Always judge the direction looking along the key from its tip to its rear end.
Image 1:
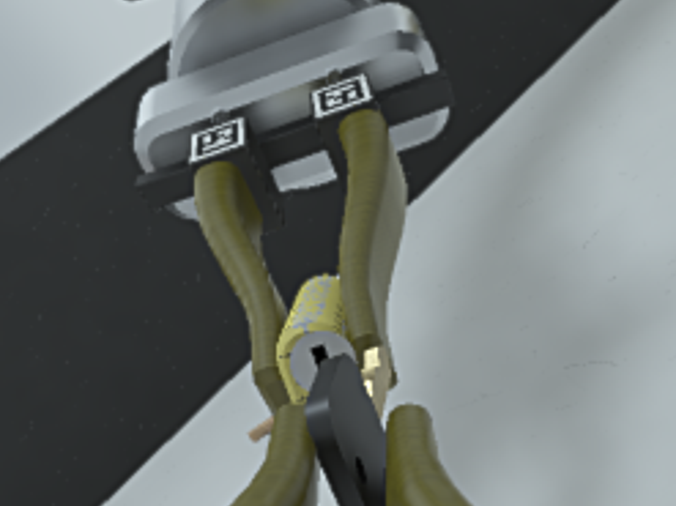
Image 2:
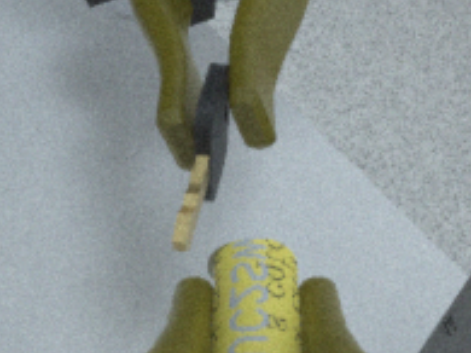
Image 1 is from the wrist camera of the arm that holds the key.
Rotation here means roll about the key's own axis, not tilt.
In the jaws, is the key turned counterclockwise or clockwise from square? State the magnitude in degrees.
22° clockwise
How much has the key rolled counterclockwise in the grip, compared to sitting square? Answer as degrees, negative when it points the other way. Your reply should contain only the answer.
-22
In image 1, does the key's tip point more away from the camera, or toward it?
away
